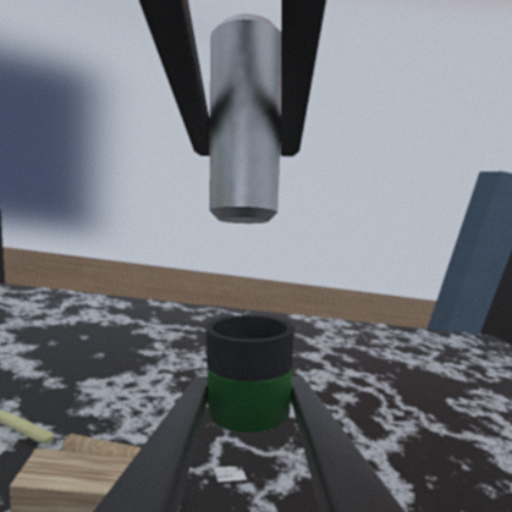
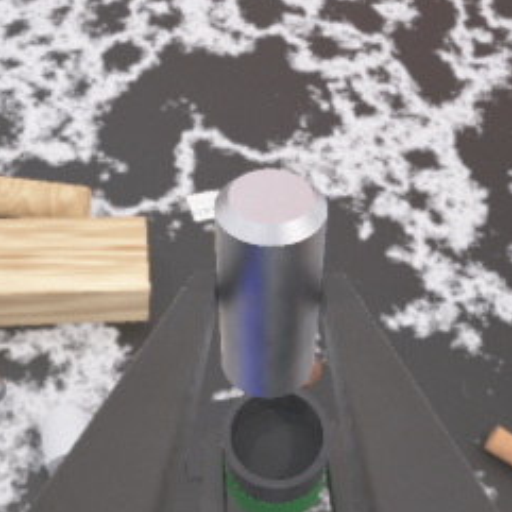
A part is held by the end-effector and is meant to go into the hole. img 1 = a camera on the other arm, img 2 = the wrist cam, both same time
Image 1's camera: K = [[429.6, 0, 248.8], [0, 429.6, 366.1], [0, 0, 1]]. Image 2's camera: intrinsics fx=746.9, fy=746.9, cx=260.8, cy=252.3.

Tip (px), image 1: [243, 220]
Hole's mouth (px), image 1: [249, 327]
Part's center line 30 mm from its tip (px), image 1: [246, 76]
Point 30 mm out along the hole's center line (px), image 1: [251, 197]
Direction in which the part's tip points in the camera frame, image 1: [-0.03, 0.98, 0.21]
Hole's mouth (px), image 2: [276, 433]
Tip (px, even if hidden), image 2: [267, 366]
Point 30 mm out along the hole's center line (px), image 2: [279, 366]
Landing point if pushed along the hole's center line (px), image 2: [266, 421]
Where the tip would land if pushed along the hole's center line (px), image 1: [243, 323]
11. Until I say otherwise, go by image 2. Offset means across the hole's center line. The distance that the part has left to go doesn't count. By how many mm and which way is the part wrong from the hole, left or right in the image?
2.0 mm left
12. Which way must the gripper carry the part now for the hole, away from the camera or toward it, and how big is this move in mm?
Toward the camera, 2.4 mm.
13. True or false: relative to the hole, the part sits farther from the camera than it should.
True
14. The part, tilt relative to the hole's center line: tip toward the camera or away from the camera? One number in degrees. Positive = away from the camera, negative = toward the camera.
-11
